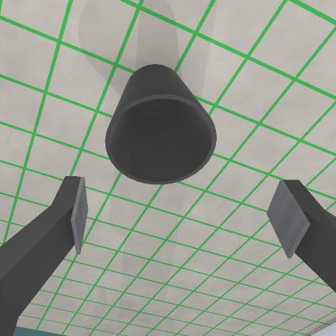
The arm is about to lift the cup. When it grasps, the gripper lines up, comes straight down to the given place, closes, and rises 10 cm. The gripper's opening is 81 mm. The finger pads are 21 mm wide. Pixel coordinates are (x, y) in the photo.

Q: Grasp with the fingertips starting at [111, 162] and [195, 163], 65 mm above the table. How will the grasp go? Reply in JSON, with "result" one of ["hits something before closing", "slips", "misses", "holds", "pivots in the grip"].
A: {"result": "slips"}
